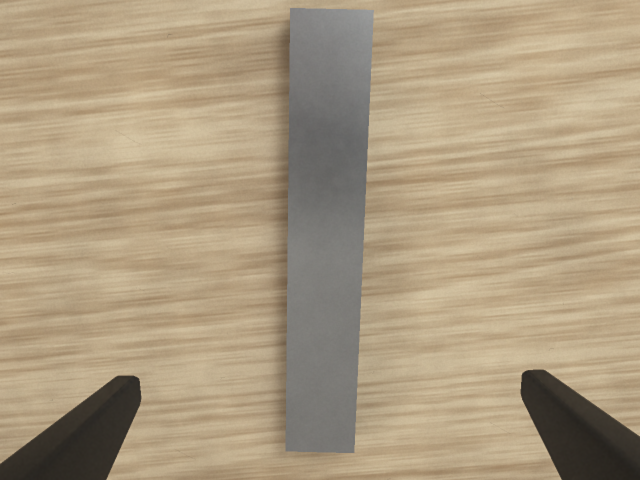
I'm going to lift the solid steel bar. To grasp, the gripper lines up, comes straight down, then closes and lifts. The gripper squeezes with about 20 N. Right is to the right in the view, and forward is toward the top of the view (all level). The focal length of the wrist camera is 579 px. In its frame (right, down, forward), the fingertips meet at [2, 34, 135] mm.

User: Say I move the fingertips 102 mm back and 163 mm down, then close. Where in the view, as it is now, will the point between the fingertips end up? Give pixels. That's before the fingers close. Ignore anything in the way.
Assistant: [327, 408]

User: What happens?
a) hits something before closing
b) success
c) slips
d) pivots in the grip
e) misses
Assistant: d

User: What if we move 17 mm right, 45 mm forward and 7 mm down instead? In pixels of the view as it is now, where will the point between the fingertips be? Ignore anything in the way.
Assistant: [406, 191]

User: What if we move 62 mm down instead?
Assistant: [328, 296]

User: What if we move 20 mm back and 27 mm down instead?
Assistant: [328, 403]
